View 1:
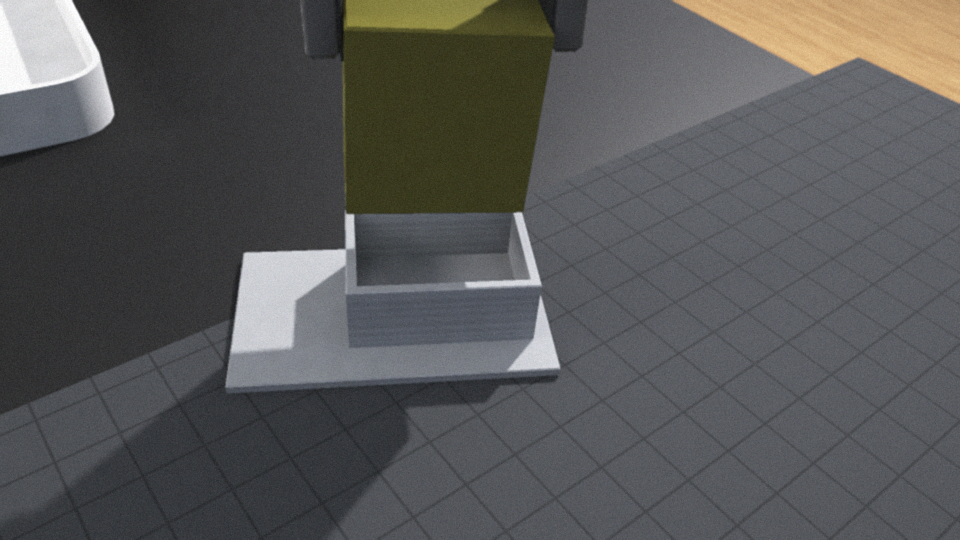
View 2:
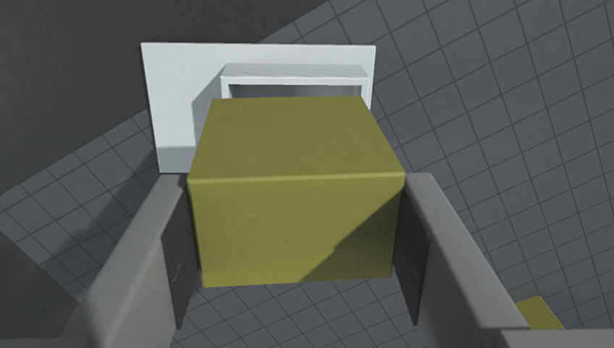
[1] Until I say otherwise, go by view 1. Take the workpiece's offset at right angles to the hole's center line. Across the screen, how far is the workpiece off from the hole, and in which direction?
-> 3.2 mm to the left
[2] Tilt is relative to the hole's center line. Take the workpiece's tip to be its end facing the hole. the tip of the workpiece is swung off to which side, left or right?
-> left
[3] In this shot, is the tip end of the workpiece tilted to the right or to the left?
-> It's tilted to the left.
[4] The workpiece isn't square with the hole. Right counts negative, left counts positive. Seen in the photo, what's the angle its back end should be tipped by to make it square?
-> 2°
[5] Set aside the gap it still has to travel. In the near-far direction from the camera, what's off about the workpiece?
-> It's too far from the camera.
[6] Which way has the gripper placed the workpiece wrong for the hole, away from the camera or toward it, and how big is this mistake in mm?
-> Away from the camera, 3.0 mm.
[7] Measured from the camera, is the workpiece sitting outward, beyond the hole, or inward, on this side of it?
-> Outward
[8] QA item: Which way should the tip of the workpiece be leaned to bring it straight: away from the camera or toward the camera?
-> The tip should be leaned 2° toward the camera.
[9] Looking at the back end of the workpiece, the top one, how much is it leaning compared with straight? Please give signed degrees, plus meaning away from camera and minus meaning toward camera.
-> -2°
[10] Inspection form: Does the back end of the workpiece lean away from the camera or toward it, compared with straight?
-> The back end leans 2° toward the camera.
